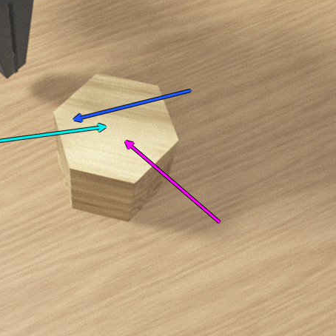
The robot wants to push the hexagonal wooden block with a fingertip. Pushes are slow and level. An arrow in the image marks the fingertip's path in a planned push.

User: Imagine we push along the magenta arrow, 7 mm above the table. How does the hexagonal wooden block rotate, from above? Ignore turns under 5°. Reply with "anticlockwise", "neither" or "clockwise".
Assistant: anticlockwise
